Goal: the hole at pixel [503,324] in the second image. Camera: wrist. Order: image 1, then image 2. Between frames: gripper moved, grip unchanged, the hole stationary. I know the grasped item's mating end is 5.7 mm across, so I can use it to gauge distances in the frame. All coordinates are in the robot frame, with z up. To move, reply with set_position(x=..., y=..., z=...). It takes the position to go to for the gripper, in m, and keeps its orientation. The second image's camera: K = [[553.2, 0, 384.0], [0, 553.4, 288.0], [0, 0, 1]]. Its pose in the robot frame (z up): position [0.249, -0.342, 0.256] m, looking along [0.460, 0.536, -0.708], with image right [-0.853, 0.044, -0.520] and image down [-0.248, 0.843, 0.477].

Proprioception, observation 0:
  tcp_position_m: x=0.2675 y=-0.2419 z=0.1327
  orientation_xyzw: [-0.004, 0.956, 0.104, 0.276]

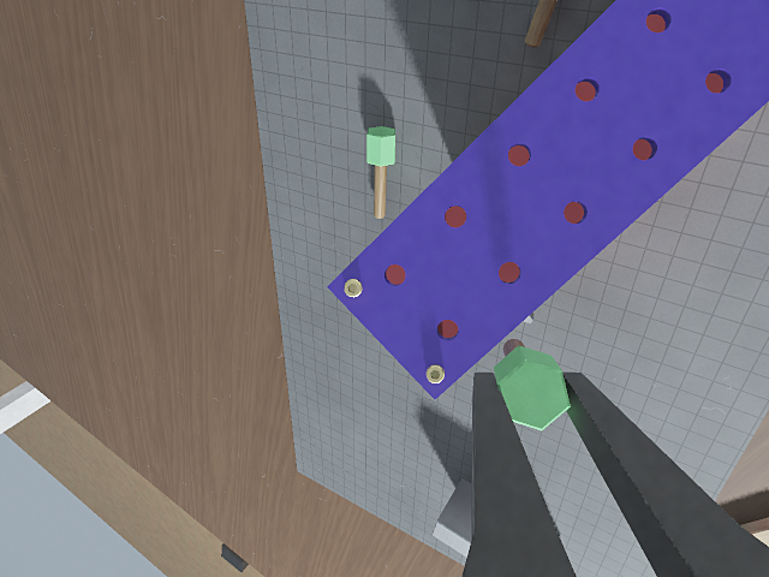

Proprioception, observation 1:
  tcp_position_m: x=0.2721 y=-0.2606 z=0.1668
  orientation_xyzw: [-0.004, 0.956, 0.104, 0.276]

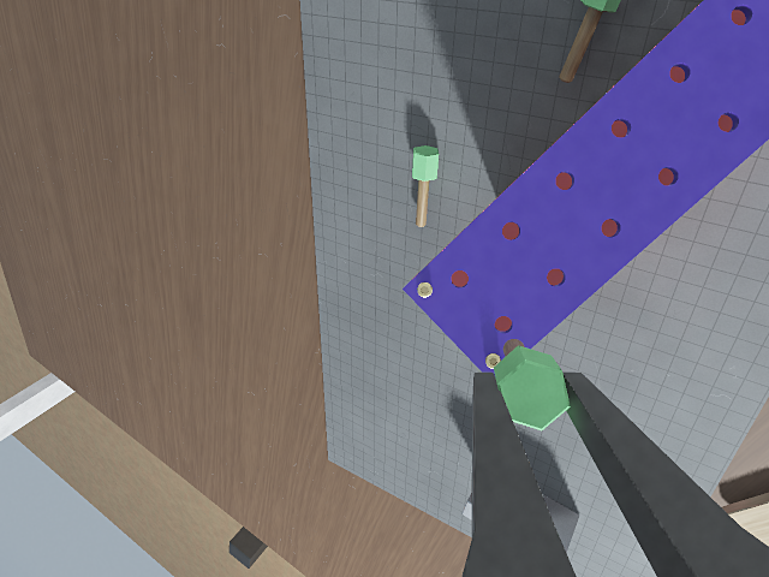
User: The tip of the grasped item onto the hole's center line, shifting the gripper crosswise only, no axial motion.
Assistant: set_position(x=0.2721, y=-0.2607, z=0.1668)
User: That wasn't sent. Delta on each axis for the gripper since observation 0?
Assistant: x=0.0046 y=-0.0187 z=0.0341
